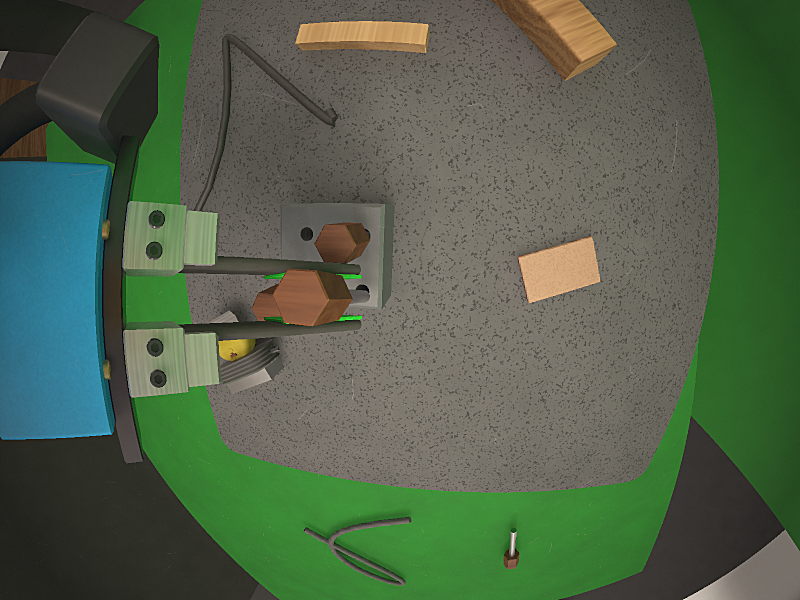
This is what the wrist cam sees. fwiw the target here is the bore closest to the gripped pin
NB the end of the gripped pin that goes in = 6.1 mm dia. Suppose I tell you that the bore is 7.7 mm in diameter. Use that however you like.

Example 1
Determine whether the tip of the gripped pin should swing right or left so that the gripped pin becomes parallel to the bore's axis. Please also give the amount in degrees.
right, 1°

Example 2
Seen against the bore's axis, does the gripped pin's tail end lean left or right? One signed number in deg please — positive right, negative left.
+1

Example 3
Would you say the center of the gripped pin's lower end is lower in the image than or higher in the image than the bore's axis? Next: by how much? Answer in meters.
higher, 0.0006 m

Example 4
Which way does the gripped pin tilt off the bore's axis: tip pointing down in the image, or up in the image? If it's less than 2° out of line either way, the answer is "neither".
down

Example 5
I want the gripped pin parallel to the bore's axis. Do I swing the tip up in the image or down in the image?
up
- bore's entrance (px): [362, 291]
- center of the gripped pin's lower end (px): [363, 296]
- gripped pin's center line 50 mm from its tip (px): [330, 296]
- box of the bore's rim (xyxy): [355, 284, 369, 298]
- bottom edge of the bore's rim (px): [362, 298]
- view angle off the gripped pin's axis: 13°
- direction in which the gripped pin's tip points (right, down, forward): [0.14, 0.00, 0.99]
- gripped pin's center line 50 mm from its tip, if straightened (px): [329, 332]
